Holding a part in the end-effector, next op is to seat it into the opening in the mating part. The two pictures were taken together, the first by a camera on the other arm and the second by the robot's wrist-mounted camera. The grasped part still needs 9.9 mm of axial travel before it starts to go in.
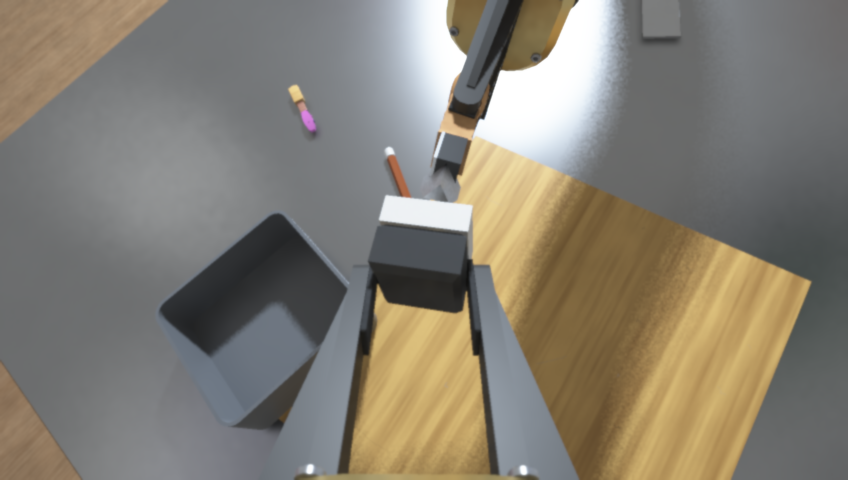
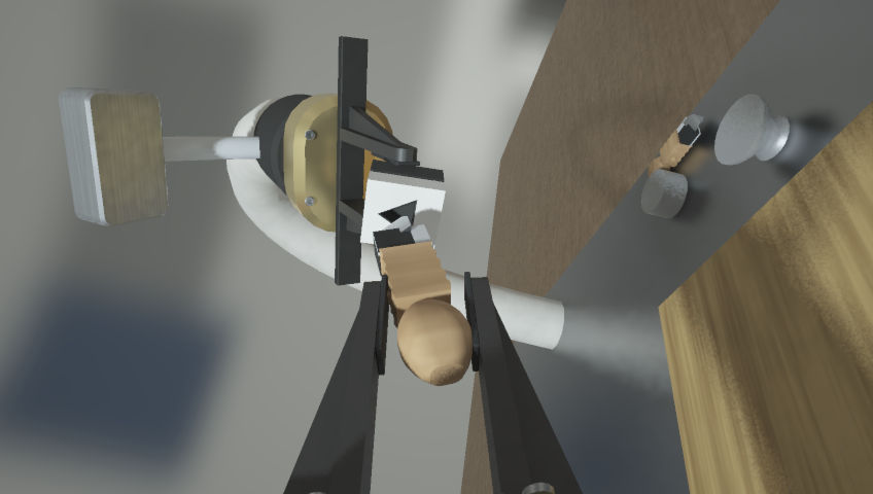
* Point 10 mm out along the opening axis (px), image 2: [400, 229]

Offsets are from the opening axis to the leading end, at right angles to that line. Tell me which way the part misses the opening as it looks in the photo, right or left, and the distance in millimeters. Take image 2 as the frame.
Left, 2 millimeters

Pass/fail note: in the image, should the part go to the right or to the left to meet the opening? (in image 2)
To the right

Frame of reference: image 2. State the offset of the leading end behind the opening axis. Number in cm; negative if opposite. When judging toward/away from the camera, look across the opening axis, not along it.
0.0

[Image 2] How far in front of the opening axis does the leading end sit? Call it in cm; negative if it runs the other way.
0.0

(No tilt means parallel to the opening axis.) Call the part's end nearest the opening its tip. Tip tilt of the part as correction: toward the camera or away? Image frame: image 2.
As correction, the tip should be tilted 2° away from the camera.

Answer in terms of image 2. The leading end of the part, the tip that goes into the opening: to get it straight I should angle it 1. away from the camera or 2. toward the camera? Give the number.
1
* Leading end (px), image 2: [395, 228]
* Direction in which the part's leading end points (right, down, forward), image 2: [-0.24, -0.51, 0.83]
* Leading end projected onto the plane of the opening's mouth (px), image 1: [432, 221]
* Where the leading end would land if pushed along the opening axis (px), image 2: [396, 216]
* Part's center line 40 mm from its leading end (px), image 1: [459, 123]
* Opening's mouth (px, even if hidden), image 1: [432, 224]

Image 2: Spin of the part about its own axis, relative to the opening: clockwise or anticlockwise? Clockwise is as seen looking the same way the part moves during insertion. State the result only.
Anticlockwise

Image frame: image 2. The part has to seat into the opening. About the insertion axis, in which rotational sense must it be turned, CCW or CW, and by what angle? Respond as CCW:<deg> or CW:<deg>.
CW:11
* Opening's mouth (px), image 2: [401, 217]
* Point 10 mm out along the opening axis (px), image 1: [438, 198]

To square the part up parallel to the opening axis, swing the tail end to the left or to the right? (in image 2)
Left

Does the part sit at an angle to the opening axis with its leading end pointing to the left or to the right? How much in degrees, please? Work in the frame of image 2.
Left, 13°
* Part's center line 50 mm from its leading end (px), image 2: [426, 317]
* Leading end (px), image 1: [437, 195]
